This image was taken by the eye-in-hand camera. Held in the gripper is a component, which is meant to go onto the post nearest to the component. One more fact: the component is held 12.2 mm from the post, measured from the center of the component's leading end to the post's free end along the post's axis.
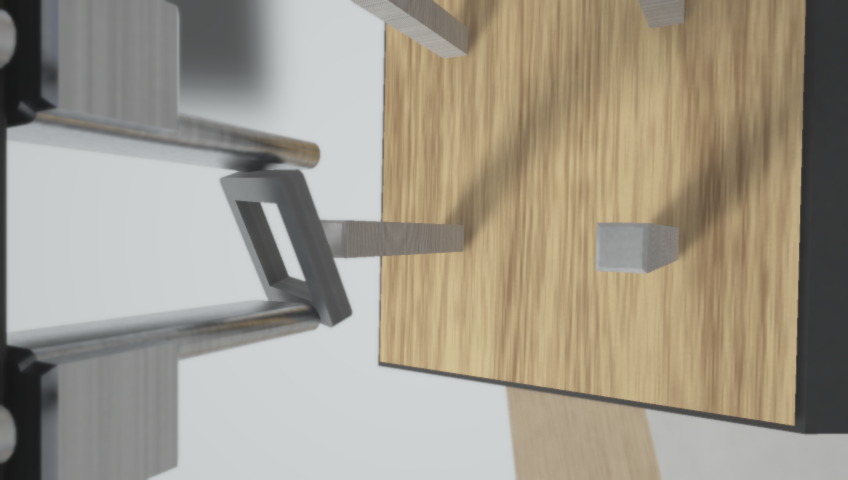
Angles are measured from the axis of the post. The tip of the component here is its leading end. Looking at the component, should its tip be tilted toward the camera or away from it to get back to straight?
away

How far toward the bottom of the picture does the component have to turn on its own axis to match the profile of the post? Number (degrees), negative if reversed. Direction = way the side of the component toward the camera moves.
1

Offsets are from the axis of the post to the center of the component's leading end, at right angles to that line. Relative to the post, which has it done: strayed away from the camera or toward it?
toward

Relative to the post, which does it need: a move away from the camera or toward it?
away

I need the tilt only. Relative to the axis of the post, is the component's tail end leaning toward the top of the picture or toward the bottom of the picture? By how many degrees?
24° down

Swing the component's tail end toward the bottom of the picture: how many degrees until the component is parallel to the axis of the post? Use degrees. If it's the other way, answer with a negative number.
-24

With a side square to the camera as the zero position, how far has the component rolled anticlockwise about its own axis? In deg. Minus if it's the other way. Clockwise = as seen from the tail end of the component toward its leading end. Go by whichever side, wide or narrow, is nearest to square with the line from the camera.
-16
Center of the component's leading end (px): (293, 238)
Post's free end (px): (329, 238)
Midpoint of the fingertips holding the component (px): (286, 236)
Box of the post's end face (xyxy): [316, 222, 341, 254]
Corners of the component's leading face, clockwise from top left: (239, 170), (302, 168), (355, 316), (287, 291)
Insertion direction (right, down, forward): [0.48, 0.00, 0.88]
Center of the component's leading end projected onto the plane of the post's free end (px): (336, 238)
